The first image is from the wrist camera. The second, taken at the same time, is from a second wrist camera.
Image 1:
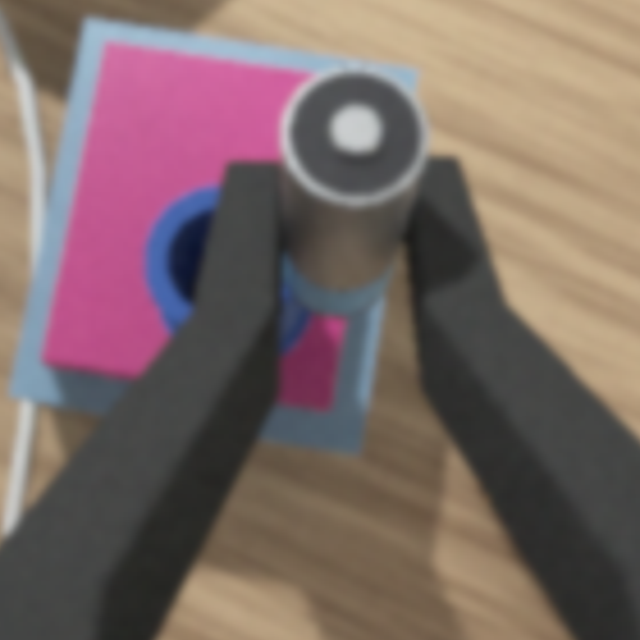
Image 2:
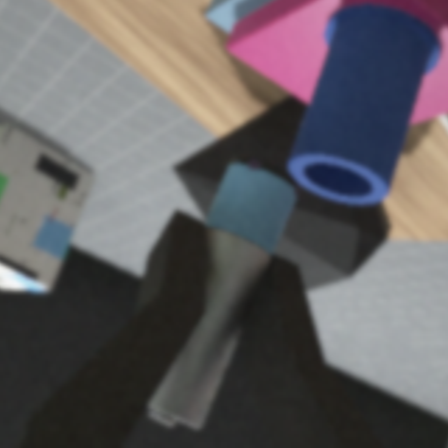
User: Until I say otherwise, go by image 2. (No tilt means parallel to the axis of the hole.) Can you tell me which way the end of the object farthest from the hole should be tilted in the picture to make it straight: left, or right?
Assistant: Right

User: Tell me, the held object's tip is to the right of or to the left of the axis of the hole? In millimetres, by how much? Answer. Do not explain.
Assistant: Left, 13.8 mm

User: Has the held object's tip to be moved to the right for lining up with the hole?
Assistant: Yes

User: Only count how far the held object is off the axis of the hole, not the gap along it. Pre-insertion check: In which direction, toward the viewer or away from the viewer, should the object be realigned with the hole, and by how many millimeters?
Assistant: Away from the viewer, 7.5 mm

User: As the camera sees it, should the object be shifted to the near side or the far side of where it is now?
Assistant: the far side

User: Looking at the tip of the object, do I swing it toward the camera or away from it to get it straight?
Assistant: Away

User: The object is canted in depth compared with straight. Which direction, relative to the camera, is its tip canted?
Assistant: Toward the camera
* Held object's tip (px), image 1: (336, 266)
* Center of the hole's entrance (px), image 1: (220, 260)
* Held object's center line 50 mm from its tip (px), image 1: (355, 133)
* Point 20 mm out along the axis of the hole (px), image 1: (208, 235)
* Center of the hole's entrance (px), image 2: (337, 180)
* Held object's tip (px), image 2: (266, 172)
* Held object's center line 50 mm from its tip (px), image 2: (163, 414)
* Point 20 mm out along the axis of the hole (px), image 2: (308, 270)
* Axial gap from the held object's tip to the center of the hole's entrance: 6.1 mm
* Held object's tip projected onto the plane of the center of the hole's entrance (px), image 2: (276, 144)
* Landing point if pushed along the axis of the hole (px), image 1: (336, 272)

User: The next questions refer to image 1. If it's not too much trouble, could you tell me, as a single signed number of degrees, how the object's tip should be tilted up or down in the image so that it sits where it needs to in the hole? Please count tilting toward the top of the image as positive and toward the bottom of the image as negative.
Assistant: +6°

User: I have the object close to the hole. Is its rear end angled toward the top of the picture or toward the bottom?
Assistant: Top
